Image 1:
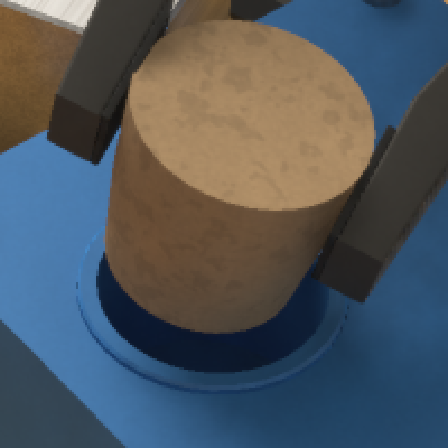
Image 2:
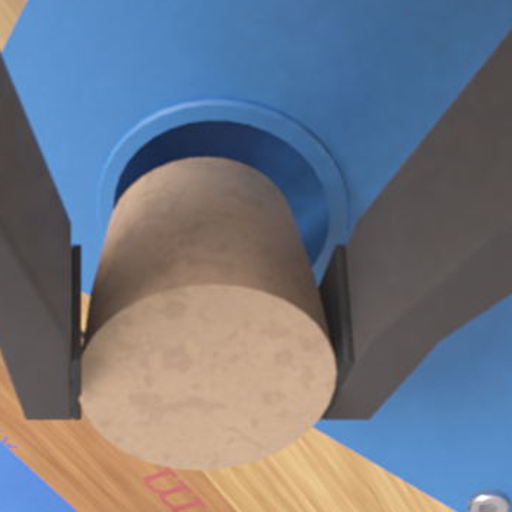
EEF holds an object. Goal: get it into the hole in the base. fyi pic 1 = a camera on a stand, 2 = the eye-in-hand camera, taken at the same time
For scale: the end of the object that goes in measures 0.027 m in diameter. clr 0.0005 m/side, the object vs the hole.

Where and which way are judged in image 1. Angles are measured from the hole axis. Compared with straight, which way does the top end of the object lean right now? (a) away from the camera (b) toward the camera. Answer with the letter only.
b
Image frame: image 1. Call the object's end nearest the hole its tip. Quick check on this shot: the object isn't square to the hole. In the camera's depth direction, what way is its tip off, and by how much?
Away from the camera, 2.4°
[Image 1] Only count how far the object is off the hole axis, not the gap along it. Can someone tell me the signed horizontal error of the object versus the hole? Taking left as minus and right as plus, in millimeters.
-1.7 mm
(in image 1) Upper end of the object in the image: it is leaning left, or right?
right
